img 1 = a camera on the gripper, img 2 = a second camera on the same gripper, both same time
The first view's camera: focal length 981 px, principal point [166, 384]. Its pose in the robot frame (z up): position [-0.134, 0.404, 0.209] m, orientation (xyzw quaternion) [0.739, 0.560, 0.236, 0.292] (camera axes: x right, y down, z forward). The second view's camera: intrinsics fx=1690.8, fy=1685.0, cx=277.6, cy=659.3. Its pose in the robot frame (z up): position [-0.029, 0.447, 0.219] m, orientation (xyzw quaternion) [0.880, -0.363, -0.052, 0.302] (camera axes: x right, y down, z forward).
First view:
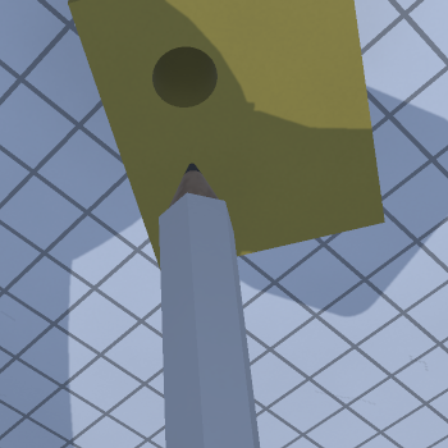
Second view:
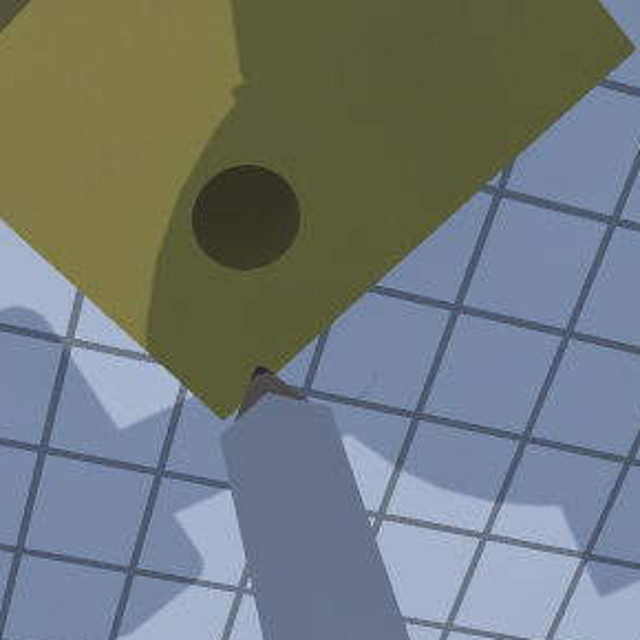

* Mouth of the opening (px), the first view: [184, 77]
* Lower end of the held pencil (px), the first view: [192, 166]
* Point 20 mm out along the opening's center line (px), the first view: [189, 139]
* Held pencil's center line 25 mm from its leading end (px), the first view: [200, 274]
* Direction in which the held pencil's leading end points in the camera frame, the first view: [-0.02, -0.70, 0.72]
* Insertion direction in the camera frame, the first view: [-0.02, -0.70, 0.72]
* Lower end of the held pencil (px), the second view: [260, 371]
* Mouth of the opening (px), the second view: [246, 218]
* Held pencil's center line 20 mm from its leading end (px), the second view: [291, 484]
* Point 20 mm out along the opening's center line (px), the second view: [270, 296]
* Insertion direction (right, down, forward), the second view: [-0.13, -0.57, 0.81]
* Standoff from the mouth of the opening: 32.5 mm
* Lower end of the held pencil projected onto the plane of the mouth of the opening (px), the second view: [222, 233]
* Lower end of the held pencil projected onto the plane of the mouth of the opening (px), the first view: [184, 61]

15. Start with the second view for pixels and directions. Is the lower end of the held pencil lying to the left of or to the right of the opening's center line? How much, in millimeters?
2.8 mm left

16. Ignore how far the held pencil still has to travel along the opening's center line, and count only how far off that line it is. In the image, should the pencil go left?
No

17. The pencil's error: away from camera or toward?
Away from the camera.

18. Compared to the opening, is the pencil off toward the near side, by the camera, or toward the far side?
Toward the far side, 0.8 mm.
